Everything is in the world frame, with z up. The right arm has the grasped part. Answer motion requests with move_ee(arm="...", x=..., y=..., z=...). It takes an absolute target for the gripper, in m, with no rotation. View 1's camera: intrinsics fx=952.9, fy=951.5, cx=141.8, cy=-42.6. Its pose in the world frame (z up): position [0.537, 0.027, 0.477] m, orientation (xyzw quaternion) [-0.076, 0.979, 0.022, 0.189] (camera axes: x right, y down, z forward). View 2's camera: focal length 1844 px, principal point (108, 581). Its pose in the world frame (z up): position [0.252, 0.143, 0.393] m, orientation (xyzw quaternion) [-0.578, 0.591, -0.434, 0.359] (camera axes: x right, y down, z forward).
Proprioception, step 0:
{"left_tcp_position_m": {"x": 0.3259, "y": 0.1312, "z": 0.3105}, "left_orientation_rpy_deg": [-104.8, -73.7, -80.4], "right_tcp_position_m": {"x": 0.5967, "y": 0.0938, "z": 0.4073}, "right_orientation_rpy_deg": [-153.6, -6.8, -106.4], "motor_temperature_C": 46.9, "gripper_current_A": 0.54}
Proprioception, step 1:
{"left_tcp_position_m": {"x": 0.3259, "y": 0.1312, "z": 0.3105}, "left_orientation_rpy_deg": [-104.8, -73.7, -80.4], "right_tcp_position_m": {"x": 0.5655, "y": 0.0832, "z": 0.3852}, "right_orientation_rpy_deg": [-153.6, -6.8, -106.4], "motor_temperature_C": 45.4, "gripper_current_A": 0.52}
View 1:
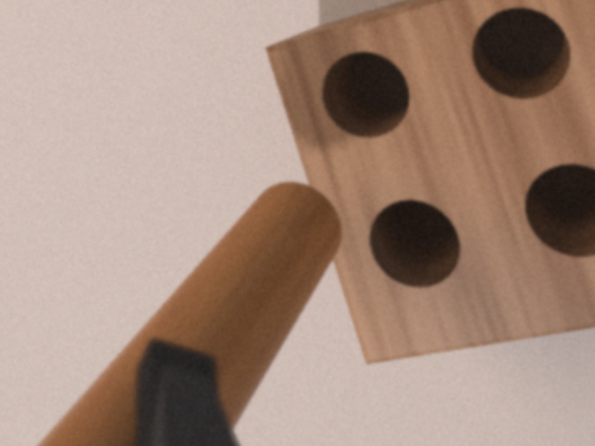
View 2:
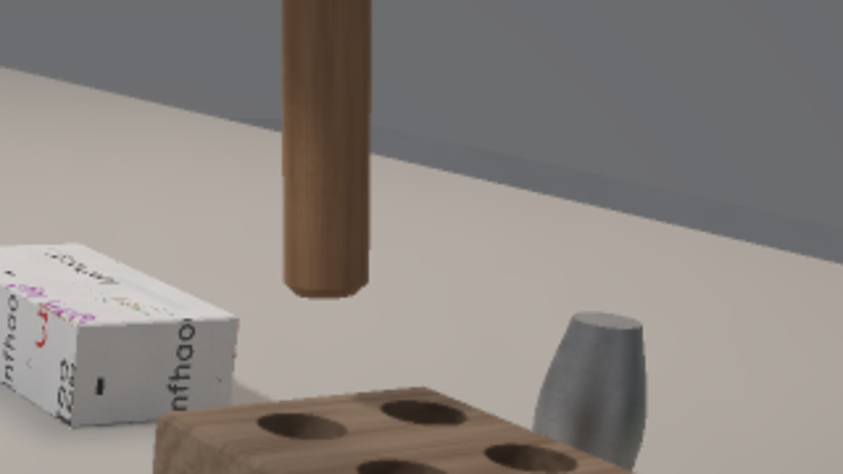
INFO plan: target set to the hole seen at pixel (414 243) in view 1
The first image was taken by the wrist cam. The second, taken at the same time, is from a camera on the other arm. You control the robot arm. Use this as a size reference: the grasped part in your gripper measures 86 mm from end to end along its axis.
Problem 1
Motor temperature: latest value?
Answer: 45.4 C
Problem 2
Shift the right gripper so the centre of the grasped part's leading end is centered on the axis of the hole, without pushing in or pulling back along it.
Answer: move_ee(arm="right", x=0.5487, y=0.0881, z=0.3852)
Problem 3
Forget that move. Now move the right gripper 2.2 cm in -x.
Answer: move_ee(arm="right", x=0.5435, y=0.0832, z=0.3852)
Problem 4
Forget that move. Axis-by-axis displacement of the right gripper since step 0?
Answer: {"x": -0.0312, "y": -0.0106, "z": -0.0221}
